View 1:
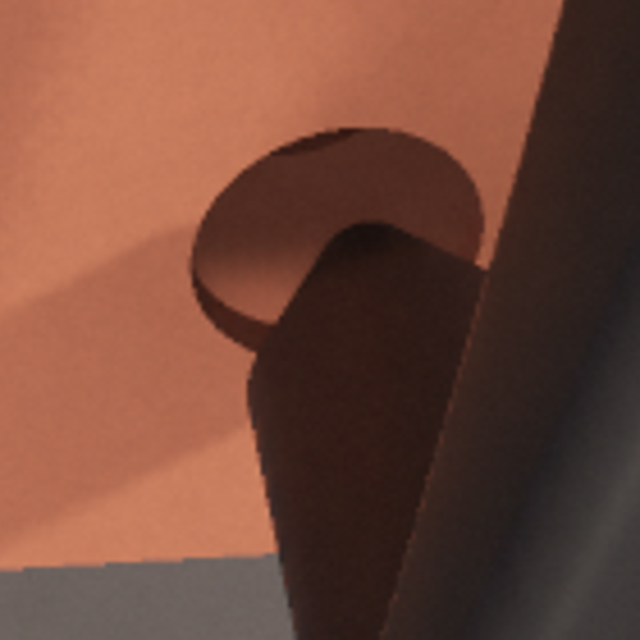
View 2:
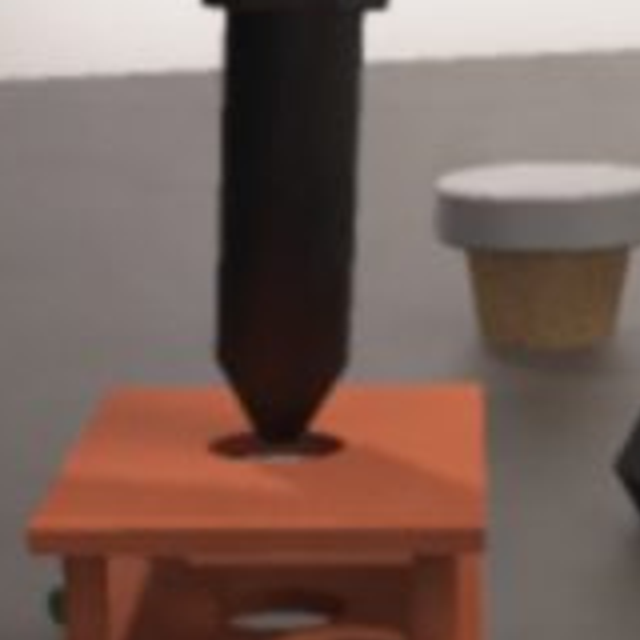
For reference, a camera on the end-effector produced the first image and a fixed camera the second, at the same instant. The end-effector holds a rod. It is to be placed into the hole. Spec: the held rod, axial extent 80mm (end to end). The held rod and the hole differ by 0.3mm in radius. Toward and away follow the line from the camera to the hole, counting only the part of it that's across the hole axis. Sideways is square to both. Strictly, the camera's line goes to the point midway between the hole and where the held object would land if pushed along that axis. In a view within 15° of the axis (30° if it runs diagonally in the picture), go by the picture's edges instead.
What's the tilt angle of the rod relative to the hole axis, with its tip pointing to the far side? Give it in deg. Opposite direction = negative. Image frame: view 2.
-2

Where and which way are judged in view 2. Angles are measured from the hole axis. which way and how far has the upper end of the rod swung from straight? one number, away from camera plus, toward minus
+2°

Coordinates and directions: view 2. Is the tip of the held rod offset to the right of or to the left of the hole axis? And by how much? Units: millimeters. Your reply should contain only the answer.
0 mm

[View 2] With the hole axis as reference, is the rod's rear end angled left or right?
right

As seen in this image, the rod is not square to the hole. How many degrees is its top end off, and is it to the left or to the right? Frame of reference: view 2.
3 degrees, to the right

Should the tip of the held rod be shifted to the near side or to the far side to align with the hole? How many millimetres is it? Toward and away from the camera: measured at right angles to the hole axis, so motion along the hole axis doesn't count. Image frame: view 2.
near side, 2 mm
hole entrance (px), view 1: (335, 249)
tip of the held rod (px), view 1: (363, 255)
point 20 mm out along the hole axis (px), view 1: (383, 485)
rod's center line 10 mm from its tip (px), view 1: (393, 375)
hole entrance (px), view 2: (276, 445)
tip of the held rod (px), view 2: (279, 440)
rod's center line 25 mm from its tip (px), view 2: (286, 230)
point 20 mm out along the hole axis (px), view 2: (273, 279)
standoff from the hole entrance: 0 mm
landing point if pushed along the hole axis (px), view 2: (279, 442)
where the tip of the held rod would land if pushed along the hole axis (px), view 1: (362, 252)
